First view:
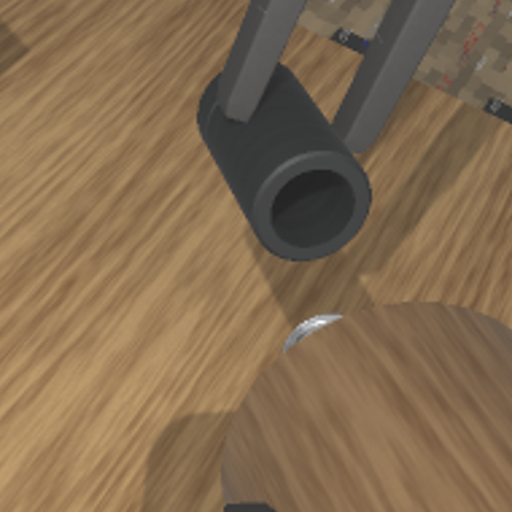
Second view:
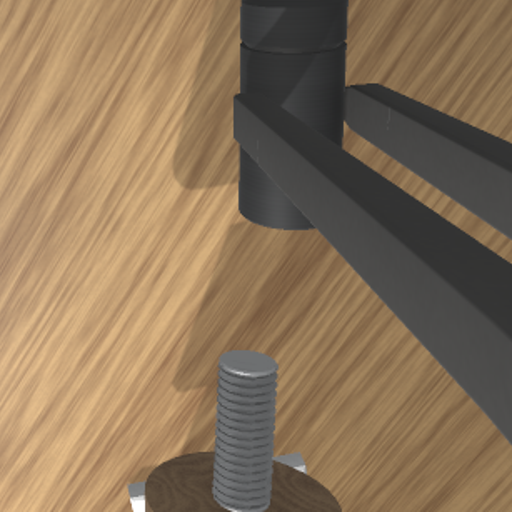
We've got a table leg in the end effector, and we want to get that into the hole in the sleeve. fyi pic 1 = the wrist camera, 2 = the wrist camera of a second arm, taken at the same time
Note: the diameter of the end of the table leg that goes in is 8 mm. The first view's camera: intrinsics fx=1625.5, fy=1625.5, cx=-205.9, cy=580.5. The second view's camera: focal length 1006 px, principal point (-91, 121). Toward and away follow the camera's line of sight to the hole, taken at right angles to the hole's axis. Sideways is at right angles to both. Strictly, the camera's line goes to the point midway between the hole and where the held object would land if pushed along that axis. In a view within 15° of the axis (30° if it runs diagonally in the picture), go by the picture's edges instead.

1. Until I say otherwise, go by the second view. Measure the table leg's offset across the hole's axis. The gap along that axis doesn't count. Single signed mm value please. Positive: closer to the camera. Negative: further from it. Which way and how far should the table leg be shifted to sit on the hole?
3
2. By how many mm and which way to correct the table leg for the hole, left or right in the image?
5 mm right
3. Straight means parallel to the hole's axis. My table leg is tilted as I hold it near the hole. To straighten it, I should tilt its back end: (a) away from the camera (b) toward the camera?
a
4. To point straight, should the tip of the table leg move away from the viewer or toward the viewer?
toward
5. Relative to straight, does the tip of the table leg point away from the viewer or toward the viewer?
away
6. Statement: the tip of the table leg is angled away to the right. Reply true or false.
true
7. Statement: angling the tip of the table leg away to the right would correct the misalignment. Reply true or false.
false
